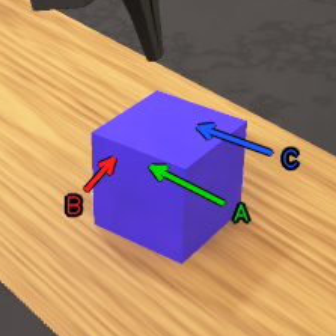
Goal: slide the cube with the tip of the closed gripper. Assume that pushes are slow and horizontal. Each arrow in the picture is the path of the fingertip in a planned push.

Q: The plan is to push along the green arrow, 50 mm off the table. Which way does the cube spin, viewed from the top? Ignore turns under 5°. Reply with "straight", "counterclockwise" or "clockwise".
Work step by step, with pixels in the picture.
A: The push goes from (222, 203) to (152, 167).
In the picture, it goes mostly left.
The center of mass is at (168, 173). Projected to the push's height, it's at (169, 143).
The push's line passes below the center of mass.
Pushing left, below the center of mass, turns it clockwise.
Answer: clockwise
